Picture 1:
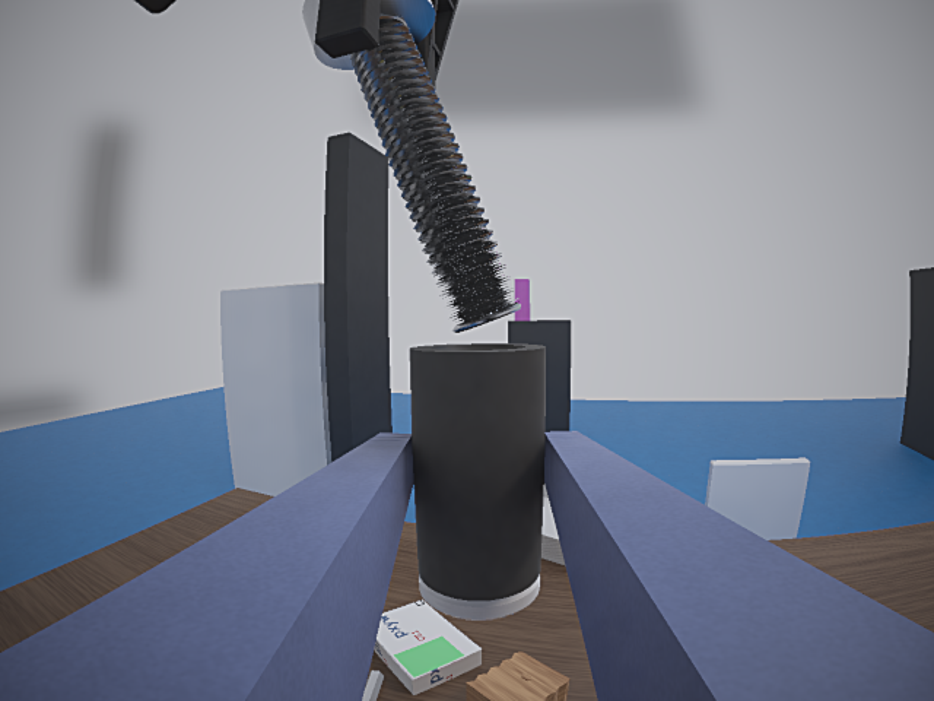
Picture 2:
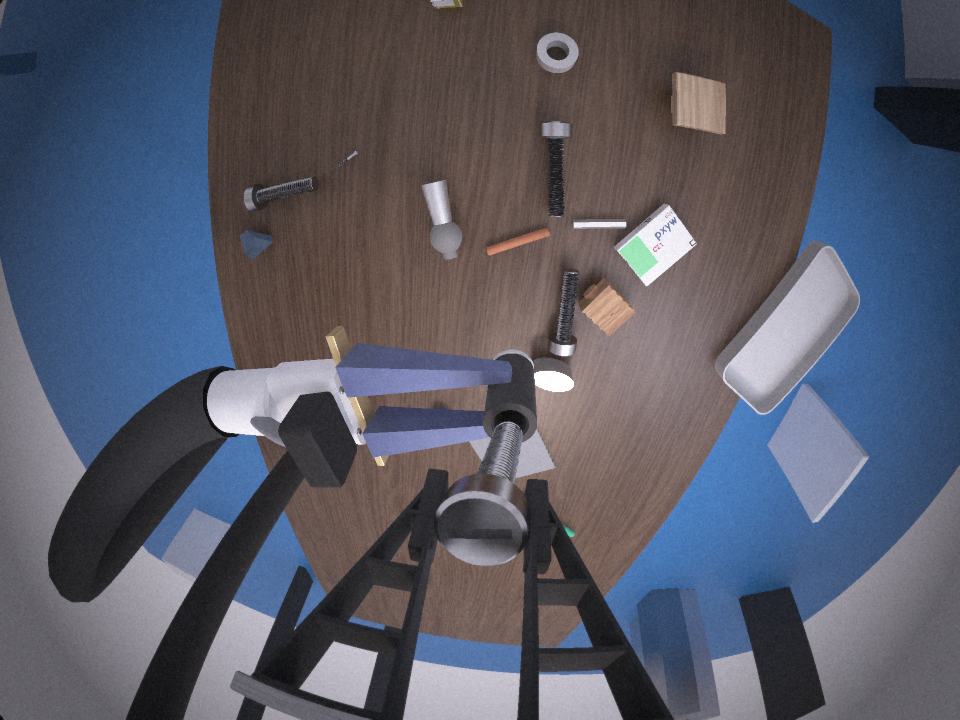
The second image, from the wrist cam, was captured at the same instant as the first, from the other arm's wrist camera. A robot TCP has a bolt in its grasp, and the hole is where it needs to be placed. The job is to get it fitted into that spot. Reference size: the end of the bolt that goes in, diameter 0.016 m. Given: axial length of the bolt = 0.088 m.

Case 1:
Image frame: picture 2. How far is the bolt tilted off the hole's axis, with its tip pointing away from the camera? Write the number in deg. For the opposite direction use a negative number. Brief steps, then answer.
If it were straight, the bolt would be seen about 41° from end-on
It's seen about 22° from end-on
Its tail end leans 41 - 22 = 19° toward the camera, so its tip points away from the camera
Final answer: 19

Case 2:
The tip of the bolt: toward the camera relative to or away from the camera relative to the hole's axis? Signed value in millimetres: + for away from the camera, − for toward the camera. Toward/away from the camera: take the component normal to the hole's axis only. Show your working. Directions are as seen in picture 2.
Picture 2: tip at (508, 434), hole at (509, 424)
Picture 1: tip at (488, 320), hole at (477, 347)
Let g be the gap along the axis, d the offset away from picture 2's camera, and s the offset to the right in picture 2
s ≈ -0.7 mm
In picture 2 it looks 5.4 mm out along the axis: 0.64 g + 0.77 d = 5.4
In picture 1 it looks 5.5 mm out along the axis: 1.0 g - 0.01 d + 0.06 s = 5.5
Solving: g = 5.6 mm, d = 2.4 mm
Final answer: 2.4
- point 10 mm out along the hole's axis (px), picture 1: (477, 300)
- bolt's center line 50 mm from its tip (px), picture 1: (407, 112)
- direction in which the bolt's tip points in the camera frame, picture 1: [0.35, 0.93, 0.07]
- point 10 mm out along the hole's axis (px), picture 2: (509, 437)
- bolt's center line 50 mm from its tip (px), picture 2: (495, 479)
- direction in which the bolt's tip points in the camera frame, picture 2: [0.16, -0.17, 0.97]
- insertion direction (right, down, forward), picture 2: [0.08, -0.50, 0.87]
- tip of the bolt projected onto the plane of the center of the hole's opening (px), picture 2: (508, 428)
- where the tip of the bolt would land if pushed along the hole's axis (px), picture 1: (488, 347)

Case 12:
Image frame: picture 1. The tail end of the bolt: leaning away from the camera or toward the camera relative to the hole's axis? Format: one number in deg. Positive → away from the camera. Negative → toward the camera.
-2

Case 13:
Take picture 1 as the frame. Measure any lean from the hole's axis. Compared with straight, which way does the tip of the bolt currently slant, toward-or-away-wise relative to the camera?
Away from the camera
